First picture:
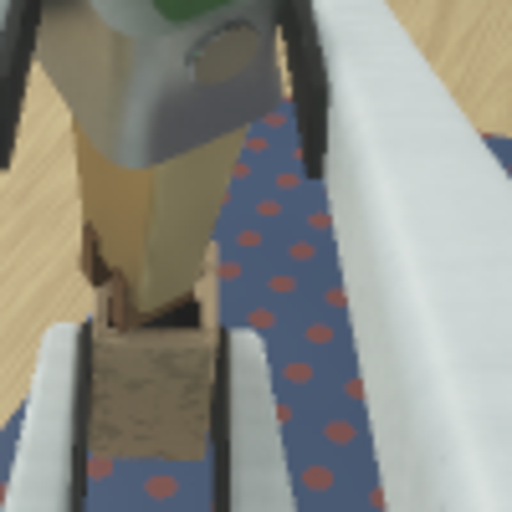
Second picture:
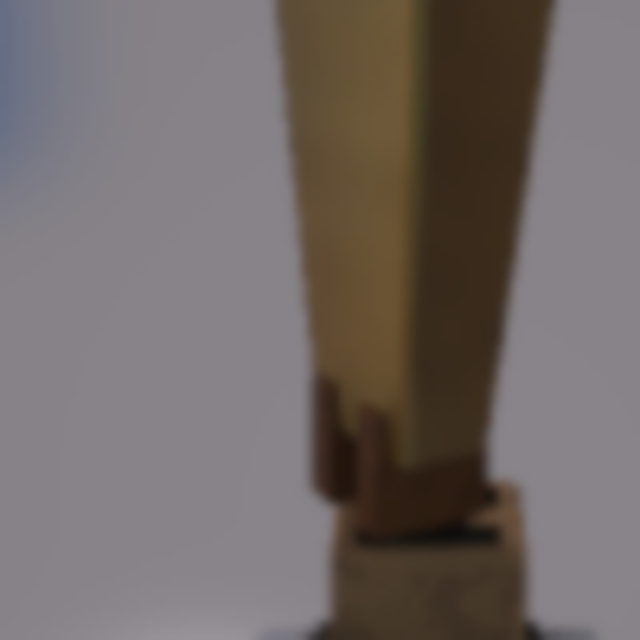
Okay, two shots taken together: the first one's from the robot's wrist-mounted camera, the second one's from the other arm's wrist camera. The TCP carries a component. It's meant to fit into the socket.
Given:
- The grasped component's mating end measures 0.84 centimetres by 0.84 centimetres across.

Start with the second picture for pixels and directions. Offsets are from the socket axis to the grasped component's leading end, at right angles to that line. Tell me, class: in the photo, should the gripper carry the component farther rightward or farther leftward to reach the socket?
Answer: It should carry it farther rightward.
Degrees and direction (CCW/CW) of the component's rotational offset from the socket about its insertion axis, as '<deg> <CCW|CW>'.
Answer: 31 CCW
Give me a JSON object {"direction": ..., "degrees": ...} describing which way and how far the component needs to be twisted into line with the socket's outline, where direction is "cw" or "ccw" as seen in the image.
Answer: {"direction": "cw", "degrees": 31}
